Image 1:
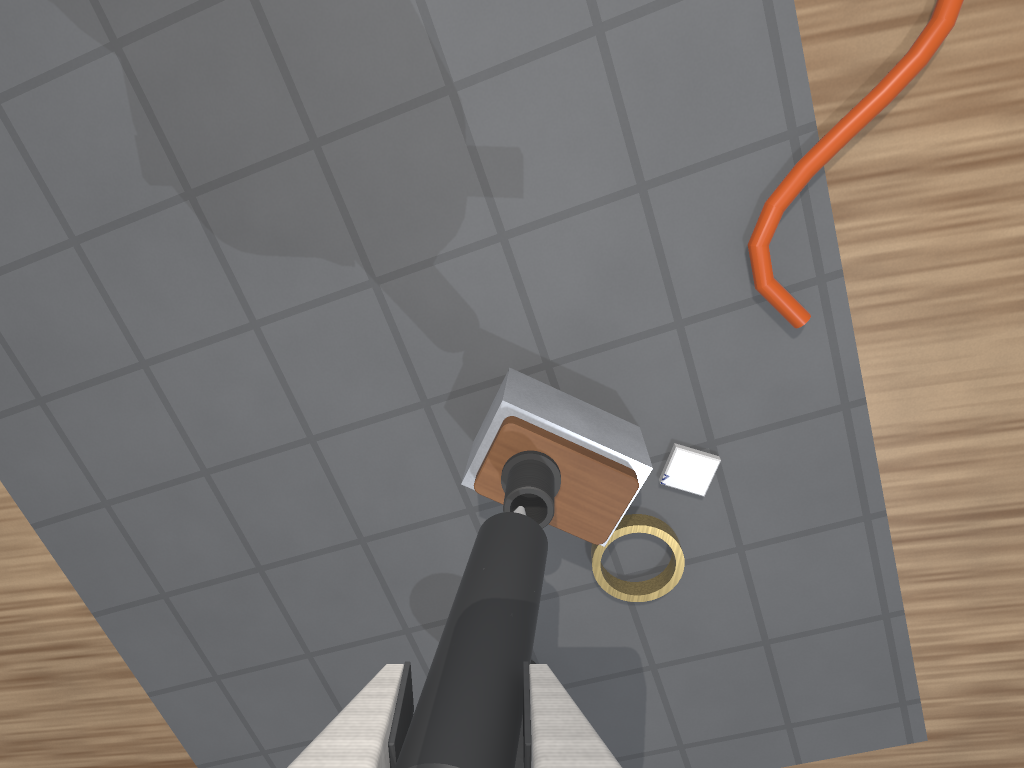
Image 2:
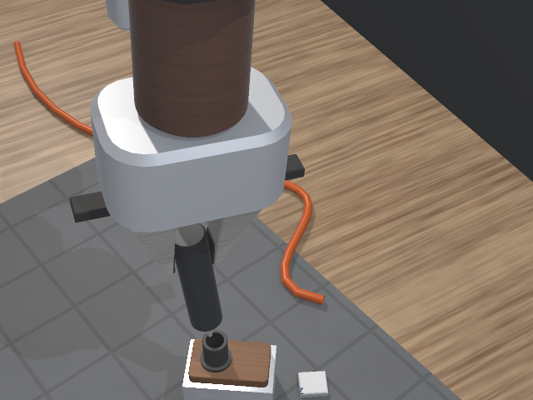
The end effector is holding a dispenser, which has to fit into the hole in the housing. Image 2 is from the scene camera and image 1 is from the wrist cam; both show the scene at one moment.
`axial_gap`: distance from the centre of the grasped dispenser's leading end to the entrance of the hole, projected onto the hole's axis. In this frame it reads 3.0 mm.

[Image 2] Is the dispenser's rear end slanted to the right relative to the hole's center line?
no
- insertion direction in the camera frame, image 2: [-0.01, 0.70, 0.71]
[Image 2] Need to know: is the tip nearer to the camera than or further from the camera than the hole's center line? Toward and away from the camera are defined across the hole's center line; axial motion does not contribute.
further
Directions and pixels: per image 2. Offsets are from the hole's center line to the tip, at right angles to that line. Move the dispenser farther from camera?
No
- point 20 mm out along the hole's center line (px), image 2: (213, 319)
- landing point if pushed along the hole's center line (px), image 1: (521, 503)
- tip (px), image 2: (210, 335)
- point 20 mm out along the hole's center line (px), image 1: (525, 551)
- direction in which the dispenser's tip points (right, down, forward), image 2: [0.07, 0.69, 0.72]
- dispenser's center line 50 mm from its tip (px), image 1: (489, 633)
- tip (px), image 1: (520, 509)
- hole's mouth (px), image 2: (214, 340)
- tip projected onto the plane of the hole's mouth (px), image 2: (210, 338)
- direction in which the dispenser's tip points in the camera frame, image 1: [0.14, -0.32, 0.94]
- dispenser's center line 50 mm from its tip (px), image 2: (198, 281)
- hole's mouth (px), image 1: (528, 510)
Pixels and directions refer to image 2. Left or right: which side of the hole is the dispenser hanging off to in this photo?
left
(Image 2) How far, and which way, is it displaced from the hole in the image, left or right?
2.5 mm left
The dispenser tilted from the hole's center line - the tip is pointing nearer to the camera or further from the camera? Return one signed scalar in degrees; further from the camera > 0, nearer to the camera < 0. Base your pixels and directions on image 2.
0.0
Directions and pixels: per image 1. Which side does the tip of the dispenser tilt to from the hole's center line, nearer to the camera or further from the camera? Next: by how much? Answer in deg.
further, 0.8°
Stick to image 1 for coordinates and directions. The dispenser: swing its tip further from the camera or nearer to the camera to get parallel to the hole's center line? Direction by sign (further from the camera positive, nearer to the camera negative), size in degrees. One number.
-0.8
